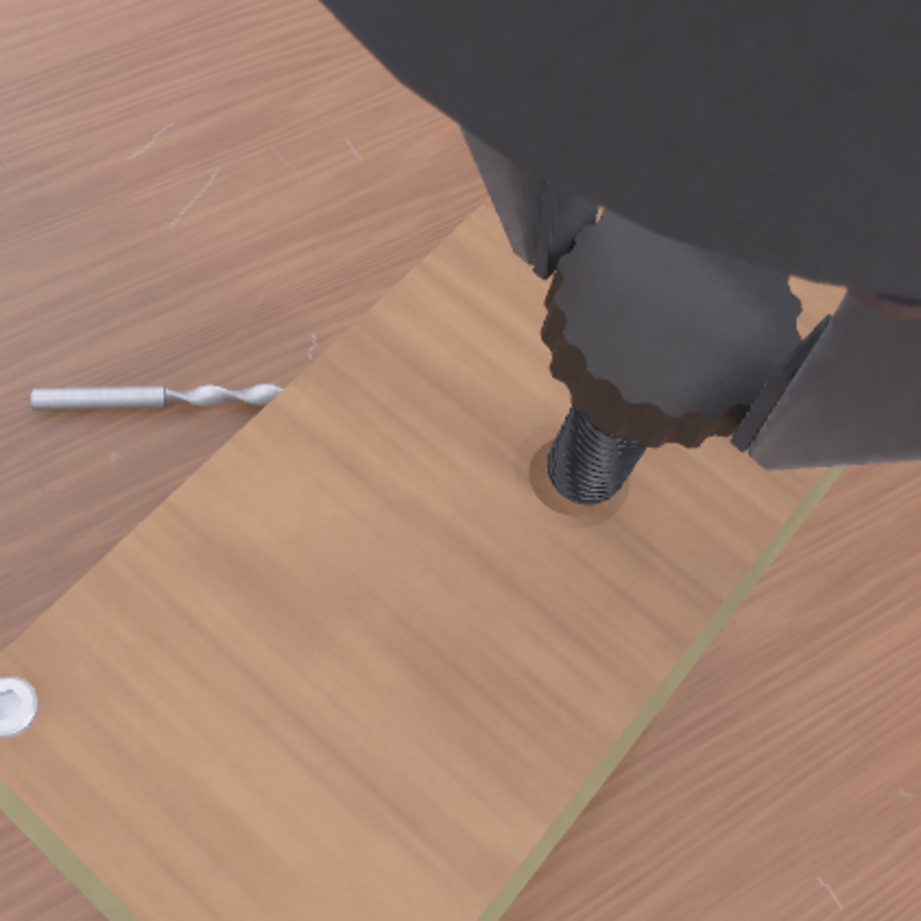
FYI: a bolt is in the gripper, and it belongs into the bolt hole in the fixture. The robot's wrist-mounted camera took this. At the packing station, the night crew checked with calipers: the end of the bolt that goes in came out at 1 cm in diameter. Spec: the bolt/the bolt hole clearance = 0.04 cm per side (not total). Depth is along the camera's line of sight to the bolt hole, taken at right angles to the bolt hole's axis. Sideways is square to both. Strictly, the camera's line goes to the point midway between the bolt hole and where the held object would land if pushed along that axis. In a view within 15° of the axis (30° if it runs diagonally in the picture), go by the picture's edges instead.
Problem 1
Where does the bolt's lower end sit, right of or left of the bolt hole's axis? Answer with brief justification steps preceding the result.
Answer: Lower end at [584, 469], bolt hole at [572, 473]
Gap along the axis ≈ 3.1 mm
Pushed straight in, it lands at [580, 479]
Its miss has a component of 9.6 px right
Scale that way ≈ 8.0 px/mm
Offset = 9.6 / 8.0 = 1.2 mm
So: Right
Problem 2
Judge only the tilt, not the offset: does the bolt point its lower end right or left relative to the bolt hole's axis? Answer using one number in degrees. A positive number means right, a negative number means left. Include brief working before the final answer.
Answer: Lower end at [584, 469]
30 mm back along its center line: [646, 361]
If it were straight, that would be at [639, 353]
The difference has a component of 8.8 px right
At about 9.79 px/mm, that's 8.8 / 9.79 = 0.9 mm
Its rear end leans asin(0.9 / 30) = 2° that way, so its lower end points left
So: -2
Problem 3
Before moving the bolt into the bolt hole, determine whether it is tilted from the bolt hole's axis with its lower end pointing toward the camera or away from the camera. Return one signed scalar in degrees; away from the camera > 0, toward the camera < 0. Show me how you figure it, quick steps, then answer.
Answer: If it were straight, the bolt would be seen about 26° from end-on
It's seen about 25° from end-on
Its rear end leans 26 - 25 = 1° toward the camera, so its lower end points away from the camera
So: 1
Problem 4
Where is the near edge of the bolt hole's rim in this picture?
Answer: [555, 508]
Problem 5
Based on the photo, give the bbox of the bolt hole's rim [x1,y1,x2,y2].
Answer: [529, 434, 614, 513]
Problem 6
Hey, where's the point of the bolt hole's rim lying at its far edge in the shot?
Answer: [588, 439]
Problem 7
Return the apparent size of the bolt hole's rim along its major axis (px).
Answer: 86 px
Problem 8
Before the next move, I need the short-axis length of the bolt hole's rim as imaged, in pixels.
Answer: 76 px
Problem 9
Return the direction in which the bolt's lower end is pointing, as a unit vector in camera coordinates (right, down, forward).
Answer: [-0.11, 0.44, 0.89]
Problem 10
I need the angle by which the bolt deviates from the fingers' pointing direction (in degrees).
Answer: 8°
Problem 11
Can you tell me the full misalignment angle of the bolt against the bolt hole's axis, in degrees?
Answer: 2°
